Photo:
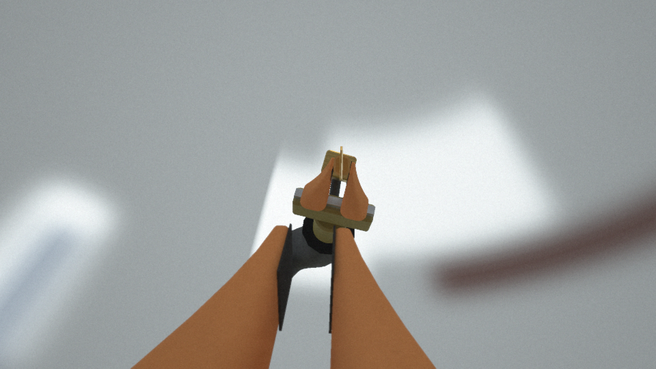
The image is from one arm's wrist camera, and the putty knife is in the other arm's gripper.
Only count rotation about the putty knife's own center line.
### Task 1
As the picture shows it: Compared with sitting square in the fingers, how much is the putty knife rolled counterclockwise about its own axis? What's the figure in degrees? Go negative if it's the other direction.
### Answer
+12
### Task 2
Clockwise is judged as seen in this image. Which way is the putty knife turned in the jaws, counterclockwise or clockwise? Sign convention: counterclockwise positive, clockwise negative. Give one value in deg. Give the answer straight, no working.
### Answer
+12
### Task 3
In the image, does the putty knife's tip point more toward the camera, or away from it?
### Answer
toward
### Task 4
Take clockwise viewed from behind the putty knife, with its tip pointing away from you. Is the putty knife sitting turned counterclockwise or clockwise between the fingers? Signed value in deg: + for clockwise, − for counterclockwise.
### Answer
+12
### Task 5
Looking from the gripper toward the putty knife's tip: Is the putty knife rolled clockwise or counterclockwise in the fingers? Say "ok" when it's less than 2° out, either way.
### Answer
clockwise
